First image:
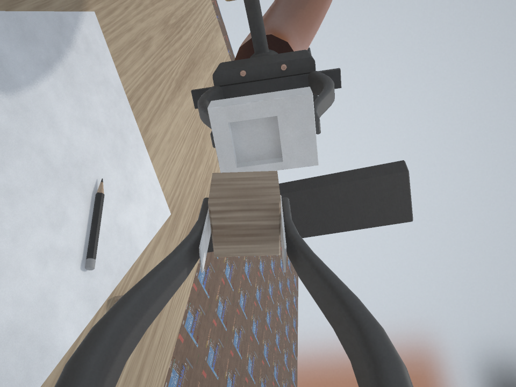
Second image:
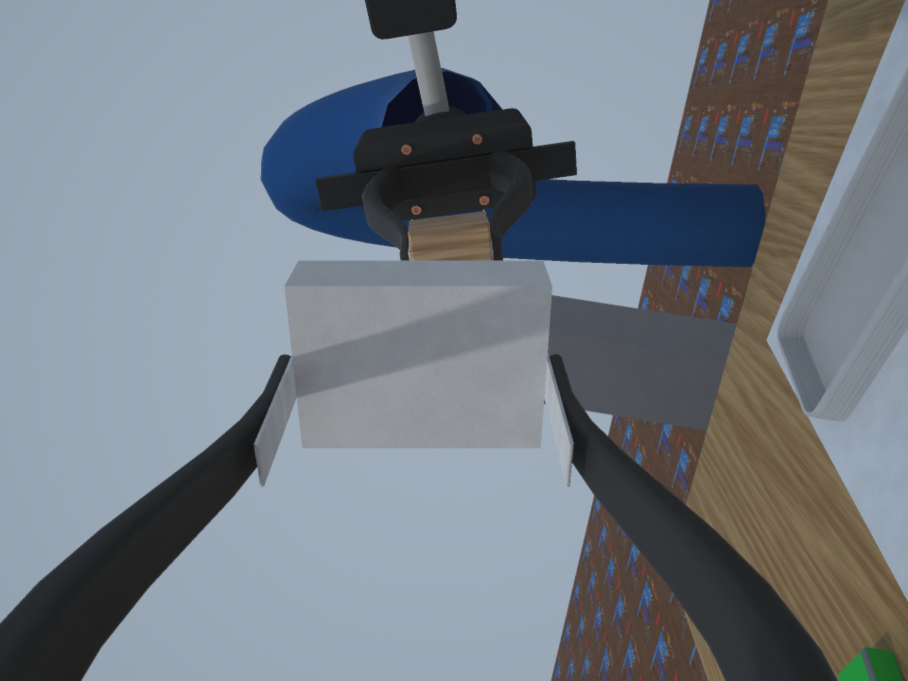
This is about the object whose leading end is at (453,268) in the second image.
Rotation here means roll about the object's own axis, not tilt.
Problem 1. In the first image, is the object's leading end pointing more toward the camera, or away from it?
Away

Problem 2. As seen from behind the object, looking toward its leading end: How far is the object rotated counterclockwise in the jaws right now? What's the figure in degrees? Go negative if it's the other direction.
1

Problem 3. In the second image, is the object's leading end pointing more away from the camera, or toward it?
Toward

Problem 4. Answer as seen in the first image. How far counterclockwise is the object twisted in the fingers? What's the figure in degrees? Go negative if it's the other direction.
1
